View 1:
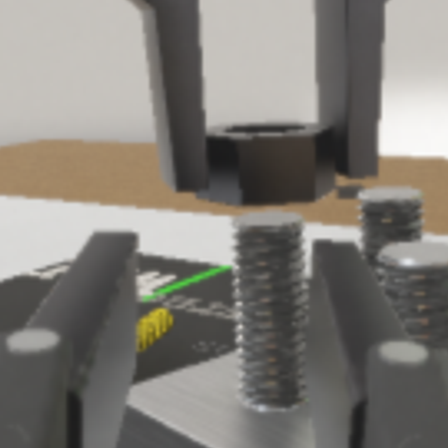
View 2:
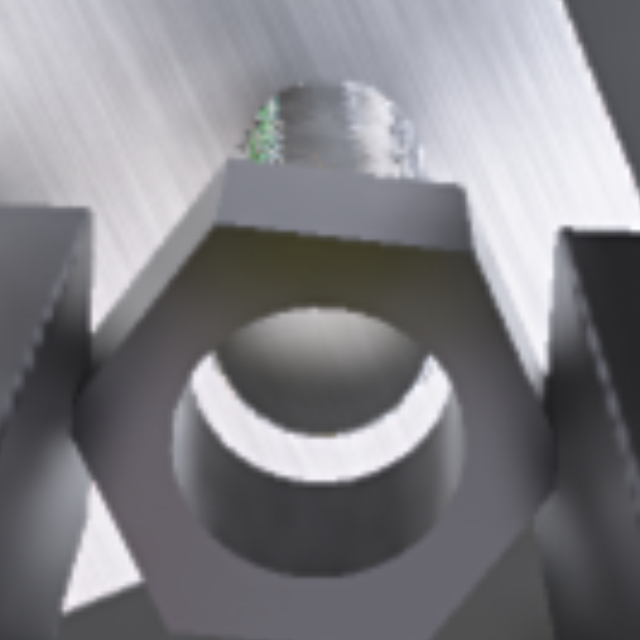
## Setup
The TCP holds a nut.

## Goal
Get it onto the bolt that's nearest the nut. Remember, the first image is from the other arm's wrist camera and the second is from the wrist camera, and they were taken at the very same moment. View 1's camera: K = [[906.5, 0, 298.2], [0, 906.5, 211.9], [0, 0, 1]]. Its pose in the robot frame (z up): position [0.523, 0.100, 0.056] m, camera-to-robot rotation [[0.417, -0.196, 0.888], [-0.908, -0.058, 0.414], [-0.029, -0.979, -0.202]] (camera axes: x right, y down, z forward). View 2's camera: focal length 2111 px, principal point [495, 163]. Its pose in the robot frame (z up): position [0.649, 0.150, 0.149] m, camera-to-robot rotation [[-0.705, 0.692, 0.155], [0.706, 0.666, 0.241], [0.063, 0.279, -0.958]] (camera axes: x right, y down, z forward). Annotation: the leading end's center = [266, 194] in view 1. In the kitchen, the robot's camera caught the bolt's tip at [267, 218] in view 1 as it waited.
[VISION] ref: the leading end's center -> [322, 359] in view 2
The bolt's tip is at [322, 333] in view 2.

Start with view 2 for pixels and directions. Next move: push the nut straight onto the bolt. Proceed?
Yes. It's lined up and straight, so slide it straight on.
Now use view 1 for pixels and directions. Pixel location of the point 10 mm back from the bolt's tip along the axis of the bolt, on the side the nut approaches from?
[266, 170]
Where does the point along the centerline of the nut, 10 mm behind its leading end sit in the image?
[265, 146]
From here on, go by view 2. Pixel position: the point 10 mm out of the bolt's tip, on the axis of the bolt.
[320, 391]
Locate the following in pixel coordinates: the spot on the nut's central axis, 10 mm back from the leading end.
[319, 421]
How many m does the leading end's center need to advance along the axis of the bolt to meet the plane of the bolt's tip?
0.0051 m
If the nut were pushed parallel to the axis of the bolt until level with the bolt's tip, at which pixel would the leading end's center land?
[323, 331]
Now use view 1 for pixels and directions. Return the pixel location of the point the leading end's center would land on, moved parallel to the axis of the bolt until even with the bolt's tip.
[267, 218]
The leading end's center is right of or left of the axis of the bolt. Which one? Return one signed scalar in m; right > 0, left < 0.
0.0000
